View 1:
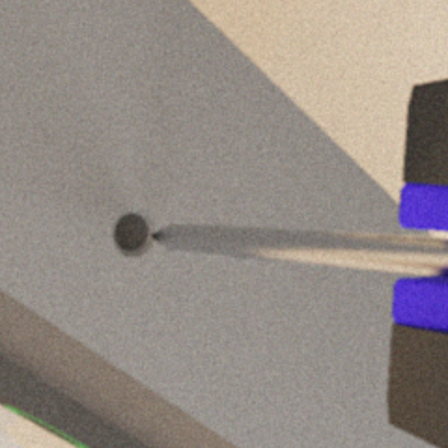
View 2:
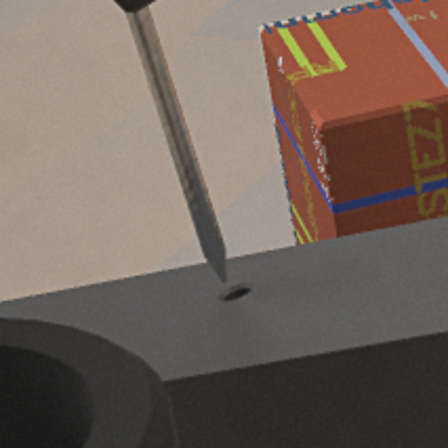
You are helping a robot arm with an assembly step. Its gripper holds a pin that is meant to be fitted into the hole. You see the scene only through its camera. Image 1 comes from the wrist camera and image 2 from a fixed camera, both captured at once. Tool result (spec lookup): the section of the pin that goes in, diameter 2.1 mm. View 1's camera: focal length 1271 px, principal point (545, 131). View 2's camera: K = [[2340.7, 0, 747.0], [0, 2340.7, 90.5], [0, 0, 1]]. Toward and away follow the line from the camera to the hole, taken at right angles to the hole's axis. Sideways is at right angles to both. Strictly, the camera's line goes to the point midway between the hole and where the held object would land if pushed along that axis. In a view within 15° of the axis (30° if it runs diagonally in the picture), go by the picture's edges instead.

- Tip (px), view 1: (153, 235)
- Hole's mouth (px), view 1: (134, 232)
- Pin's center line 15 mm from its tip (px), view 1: (281, 245)
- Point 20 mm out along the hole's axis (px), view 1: (327, 260)
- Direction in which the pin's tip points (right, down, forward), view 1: [-0.73, 0.02, 0.69]
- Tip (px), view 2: (224, 282)
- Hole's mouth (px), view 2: (235, 292)
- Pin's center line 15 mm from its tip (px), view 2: (176, 133)
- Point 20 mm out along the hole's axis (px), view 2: (155, 95)
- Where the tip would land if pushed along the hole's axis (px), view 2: (229, 294)
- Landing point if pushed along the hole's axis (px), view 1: (142, 234)
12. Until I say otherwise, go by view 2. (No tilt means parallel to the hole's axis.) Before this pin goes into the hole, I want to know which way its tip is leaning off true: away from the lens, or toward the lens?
Away from the lens
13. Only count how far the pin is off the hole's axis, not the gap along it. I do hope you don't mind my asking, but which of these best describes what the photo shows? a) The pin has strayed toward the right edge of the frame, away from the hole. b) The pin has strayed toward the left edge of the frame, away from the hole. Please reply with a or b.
b
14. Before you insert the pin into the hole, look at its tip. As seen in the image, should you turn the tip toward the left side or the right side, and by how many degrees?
The right side, 4.0 degrees
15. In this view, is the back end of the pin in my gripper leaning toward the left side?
No
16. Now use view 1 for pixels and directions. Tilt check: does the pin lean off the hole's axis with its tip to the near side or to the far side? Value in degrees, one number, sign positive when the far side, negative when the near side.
4.1
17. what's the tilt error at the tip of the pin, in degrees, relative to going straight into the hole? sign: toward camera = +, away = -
-4.1°
